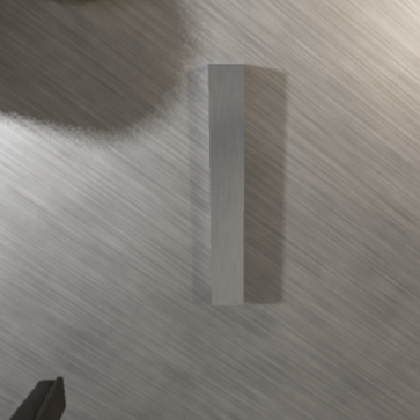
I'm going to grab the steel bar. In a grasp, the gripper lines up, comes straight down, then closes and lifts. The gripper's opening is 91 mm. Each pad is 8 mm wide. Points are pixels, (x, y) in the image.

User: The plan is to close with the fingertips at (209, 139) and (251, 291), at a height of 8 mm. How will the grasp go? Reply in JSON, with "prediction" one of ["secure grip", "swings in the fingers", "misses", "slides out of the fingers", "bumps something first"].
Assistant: {"prediction": "bumps something first"}
